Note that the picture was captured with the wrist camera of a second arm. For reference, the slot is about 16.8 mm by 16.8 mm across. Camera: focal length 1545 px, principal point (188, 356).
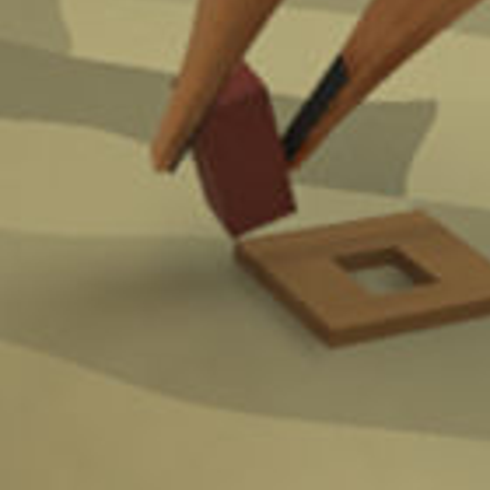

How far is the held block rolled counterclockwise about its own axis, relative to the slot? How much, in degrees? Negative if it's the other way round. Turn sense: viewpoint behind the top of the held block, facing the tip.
-8
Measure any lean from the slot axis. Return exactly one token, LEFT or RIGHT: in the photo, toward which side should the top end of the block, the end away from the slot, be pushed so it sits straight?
RIGHT
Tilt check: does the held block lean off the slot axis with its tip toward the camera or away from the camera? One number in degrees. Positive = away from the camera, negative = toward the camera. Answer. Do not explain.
13
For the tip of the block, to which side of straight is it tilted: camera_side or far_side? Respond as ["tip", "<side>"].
["tip", "far_side"]
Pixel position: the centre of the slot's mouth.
(384, 270)
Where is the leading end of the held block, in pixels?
(252, 210)
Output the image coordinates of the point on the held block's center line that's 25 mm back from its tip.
(225, 110)
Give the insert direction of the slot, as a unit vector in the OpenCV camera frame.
[-0.08, 0.85, 0.52]
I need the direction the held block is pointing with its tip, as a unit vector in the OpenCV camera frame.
[0.24, 0.72, 0.65]
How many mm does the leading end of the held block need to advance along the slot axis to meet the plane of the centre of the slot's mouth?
11 mm
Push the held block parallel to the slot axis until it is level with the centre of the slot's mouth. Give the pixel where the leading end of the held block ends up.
(246, 258)
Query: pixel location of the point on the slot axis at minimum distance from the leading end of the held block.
(393, 222)
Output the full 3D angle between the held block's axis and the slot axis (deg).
21 deg
